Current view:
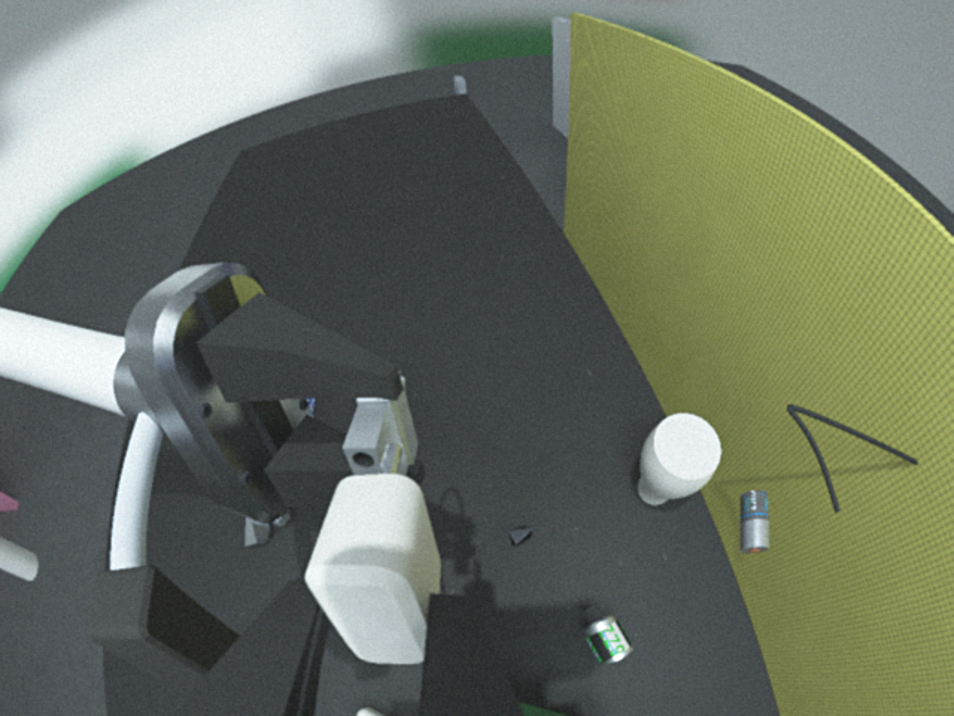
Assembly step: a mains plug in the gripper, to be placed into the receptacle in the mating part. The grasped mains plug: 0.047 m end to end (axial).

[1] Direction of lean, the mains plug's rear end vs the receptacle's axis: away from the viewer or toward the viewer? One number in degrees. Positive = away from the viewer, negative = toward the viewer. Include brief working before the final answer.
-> If it were straight, the mains plug would be seen about 52° from end-on
It's seen about 41° from end-on
Its rear end leans 52 - 41 = 11° toward the viewer, so its tip points away from the viewer
Answer: -11
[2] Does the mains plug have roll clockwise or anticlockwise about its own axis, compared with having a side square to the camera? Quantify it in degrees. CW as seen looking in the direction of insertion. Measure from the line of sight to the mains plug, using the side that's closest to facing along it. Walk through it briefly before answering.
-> Across its tip, its midline runs from [394, 477] to [409, 476]
Square to the camera, that would run from [394, 475] to [410, 478]
So it's rolled about 21° anticlockwise
Answer: anticlockwise, 21°
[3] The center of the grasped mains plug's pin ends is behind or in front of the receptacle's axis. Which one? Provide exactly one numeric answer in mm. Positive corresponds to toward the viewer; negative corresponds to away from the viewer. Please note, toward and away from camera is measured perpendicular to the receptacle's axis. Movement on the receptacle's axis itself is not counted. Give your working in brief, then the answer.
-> Tip at [402, 477], receptacle at [372, 482]
Gap along the axis ≈ 2.2 mm
Pushed straight in, it lands at [403, 470]
Its miss has a component of 18.6 px toward the viewer
Scale that way ≈ 2.16 px/mm
Offset = 18.6 / 2.16 = 8.6 mm
Answer: 8.6
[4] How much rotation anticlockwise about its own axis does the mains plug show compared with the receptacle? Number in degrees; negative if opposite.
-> 1
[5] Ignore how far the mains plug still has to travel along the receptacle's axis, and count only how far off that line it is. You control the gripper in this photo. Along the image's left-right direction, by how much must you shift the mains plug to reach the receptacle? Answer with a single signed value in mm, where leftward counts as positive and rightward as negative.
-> +7.7 mm
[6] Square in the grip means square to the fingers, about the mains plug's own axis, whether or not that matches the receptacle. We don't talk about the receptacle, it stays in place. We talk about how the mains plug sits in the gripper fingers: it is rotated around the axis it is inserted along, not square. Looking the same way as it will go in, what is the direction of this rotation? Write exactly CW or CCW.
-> CCW
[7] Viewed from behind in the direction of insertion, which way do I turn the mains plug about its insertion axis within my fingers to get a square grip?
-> Clockwise
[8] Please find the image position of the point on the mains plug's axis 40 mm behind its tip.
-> [378, 602]
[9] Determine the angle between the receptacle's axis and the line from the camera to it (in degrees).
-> 54°
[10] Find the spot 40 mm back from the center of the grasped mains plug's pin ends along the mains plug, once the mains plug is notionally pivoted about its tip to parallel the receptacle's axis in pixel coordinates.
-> [375, 618]
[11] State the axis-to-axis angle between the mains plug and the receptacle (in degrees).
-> 12°
